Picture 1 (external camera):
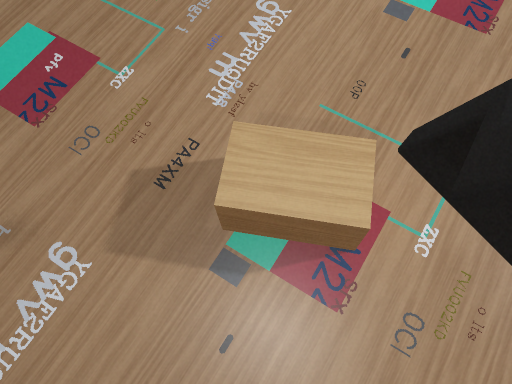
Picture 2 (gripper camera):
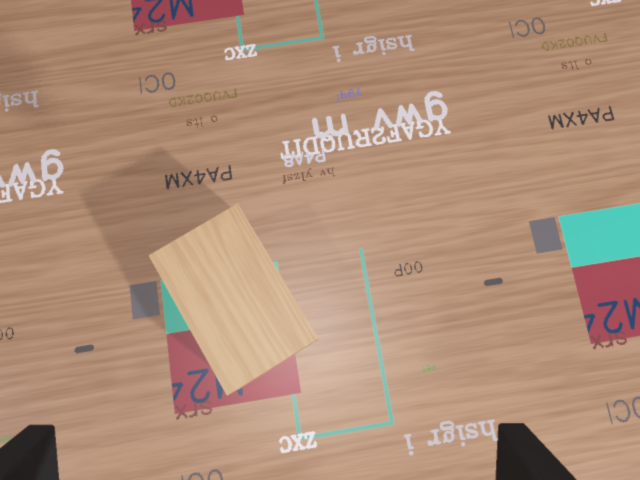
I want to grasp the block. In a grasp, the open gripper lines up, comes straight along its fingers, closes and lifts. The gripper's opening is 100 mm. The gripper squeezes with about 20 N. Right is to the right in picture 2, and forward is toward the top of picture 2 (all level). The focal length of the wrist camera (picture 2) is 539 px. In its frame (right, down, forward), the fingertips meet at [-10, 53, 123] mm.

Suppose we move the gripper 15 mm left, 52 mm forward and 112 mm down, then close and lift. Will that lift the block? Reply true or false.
true

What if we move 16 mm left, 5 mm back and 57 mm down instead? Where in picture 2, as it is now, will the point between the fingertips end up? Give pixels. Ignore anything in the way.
[242, 445]

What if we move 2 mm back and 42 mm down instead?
[288, 446]
